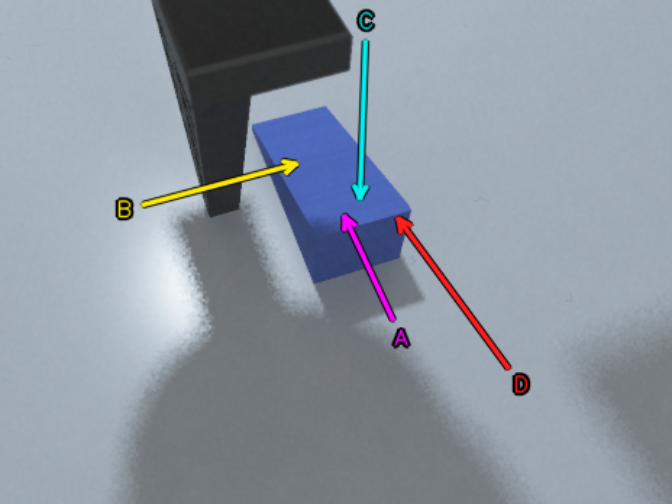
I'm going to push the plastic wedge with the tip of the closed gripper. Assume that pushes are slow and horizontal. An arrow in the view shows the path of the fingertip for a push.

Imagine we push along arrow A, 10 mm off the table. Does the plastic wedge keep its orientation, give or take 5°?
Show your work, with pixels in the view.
The push goes from [392, 319] to [344, 216].
In the view, it goes mostly up.
The center of mass is at [330, 192]. Projected to the push's height, it's at [330, 186].
The push's line passes through the center of mass.
Pushing up, through the center of mass, slides it with almost no turn.
Answer: Yes.
